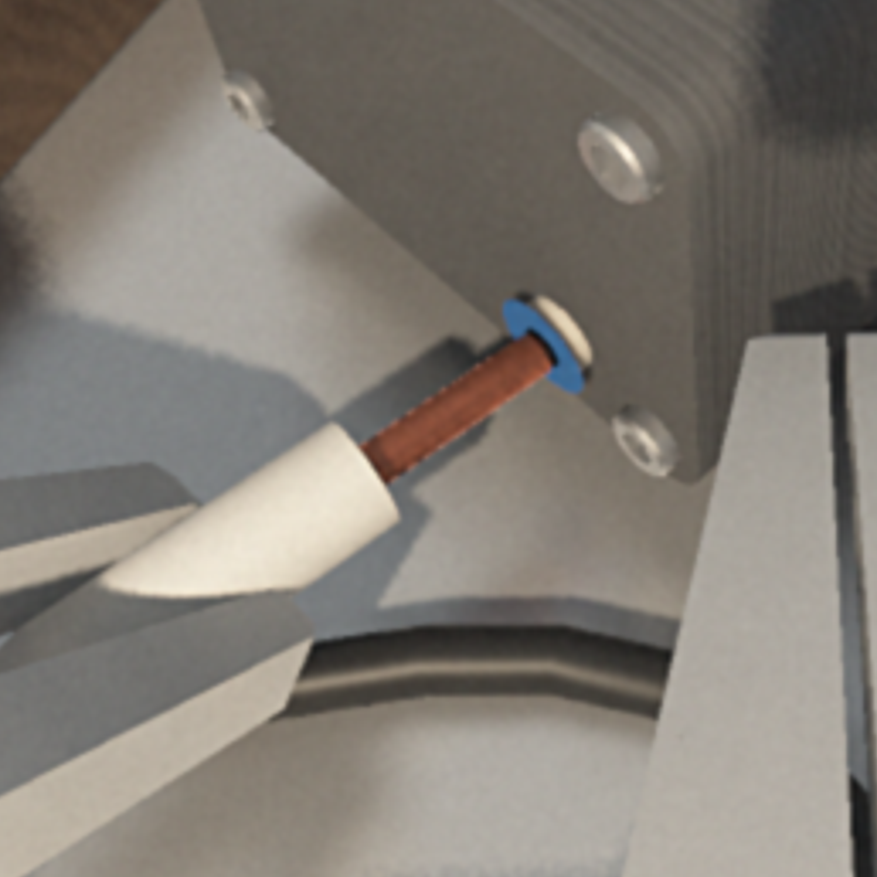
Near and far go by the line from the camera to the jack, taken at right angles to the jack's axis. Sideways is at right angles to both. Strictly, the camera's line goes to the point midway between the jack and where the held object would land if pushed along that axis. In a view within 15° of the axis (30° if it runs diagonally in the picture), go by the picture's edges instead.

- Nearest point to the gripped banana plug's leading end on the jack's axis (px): [540, 348]
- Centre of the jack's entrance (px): [542, 346]
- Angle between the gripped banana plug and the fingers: 37 degrees
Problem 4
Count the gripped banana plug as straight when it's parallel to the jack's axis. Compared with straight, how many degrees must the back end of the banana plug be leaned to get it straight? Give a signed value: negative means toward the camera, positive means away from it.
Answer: -3°
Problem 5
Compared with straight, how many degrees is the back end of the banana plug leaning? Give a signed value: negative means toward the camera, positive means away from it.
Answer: +3°
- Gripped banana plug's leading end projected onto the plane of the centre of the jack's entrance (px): [545, 347]
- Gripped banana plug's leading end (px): [542, 349]
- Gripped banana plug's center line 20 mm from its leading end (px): [343, 486]
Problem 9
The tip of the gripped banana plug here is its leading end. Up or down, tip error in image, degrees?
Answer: Down 4°
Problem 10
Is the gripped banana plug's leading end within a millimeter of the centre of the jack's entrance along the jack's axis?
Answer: Yes
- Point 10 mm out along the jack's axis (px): [453, 419]
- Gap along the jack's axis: 0.3 mm
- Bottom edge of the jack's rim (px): [558, 365]
